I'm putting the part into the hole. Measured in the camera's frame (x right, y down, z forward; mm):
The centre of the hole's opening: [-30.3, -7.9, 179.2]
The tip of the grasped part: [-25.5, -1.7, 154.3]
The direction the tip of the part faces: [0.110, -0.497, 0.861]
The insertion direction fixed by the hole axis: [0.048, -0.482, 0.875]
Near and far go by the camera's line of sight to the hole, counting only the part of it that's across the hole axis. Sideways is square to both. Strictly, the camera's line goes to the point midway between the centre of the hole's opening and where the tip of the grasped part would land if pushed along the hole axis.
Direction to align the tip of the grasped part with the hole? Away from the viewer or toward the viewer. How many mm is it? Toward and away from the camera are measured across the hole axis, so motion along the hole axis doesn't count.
8.5 mm away
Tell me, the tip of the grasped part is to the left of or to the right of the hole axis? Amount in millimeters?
2.7 mm right
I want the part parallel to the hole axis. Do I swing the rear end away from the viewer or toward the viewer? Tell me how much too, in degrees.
2 degrees toward
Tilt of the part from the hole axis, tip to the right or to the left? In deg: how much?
3 degrees right
